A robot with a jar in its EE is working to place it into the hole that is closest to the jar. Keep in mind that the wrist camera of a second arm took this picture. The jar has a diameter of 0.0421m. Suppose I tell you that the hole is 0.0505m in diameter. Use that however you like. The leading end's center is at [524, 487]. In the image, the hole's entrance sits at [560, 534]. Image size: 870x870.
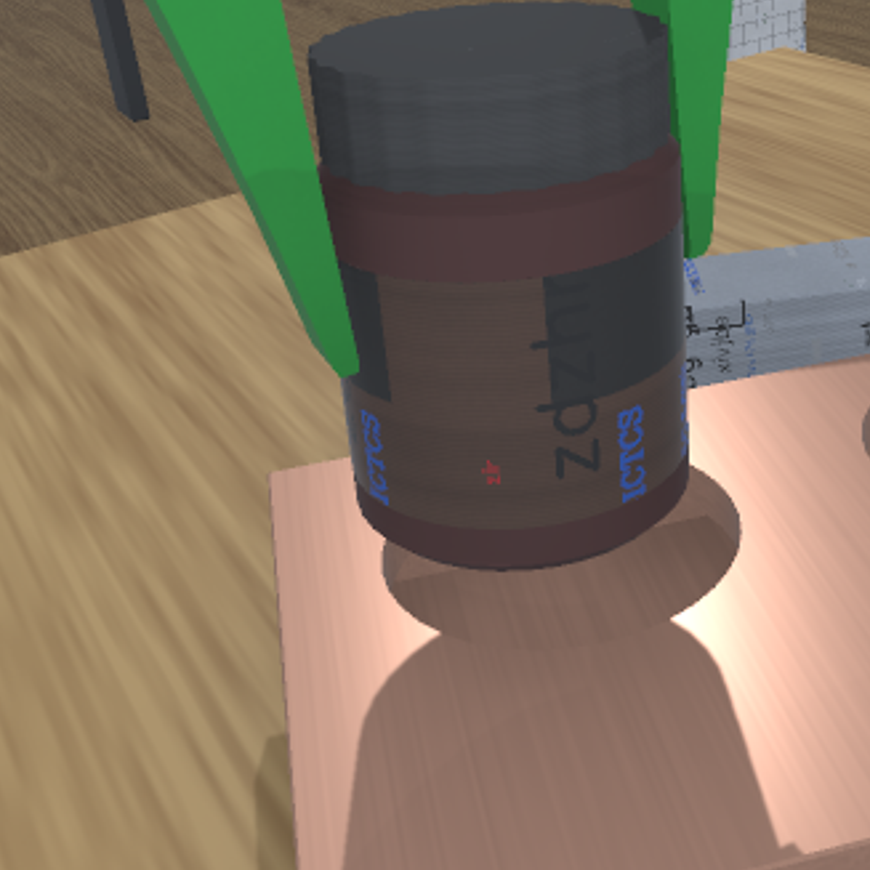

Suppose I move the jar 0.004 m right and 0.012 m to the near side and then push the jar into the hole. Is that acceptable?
Not yet. That move goes the wrong way. Swing the jar's upper end 2.3 degrees left, pivoting on its leading end. Move the jar 0.004 m right and 0.012 m to the far side. Then guide it straight in.
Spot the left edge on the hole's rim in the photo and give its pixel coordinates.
[381, 557]
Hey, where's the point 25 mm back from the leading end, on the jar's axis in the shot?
[509, 307]
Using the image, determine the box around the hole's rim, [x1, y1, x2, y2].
[381, 443, 741, 649]
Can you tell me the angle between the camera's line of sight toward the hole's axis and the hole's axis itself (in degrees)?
56.4
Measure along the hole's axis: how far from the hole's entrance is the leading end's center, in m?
0.016 m
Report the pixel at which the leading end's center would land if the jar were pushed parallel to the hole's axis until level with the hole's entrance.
[537, 590]
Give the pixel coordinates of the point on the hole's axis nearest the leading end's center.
[548, 436]
